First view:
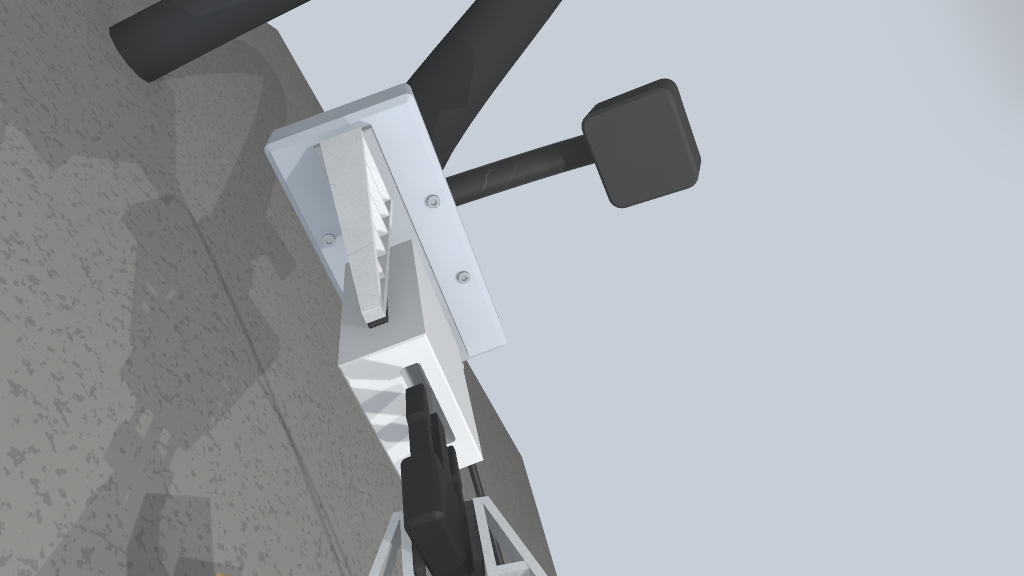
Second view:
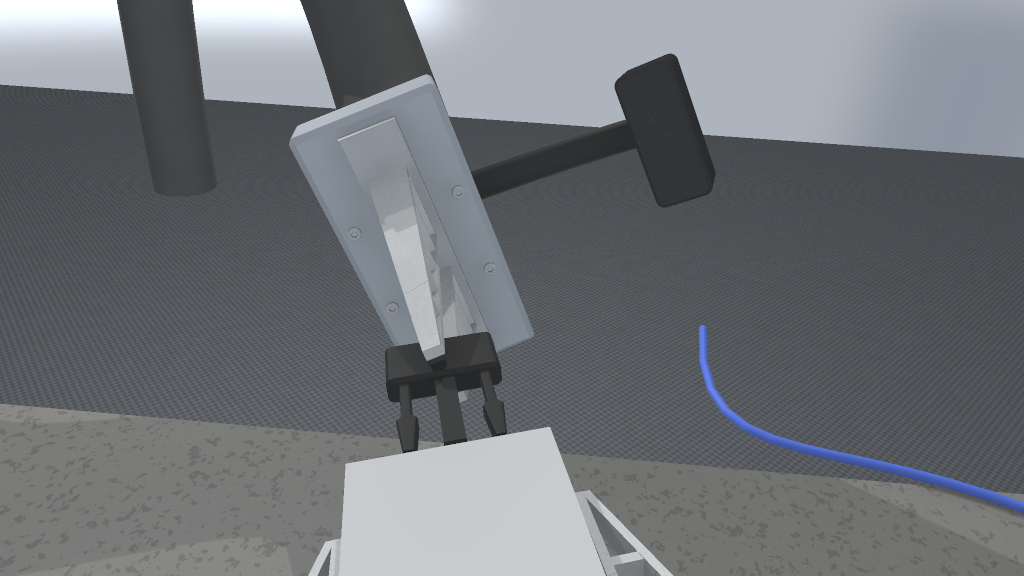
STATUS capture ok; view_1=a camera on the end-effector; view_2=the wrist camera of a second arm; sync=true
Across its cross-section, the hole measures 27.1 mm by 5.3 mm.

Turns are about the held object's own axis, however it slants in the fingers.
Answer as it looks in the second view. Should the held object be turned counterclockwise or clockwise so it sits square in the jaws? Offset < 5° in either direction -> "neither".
counterclockwise
